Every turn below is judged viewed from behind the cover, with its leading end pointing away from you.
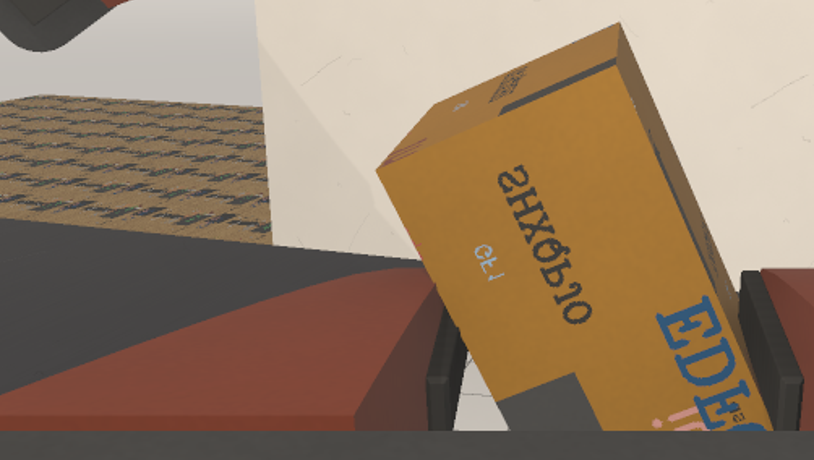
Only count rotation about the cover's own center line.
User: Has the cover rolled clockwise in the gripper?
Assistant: no

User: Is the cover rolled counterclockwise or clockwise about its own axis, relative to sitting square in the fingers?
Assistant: counterclockwise
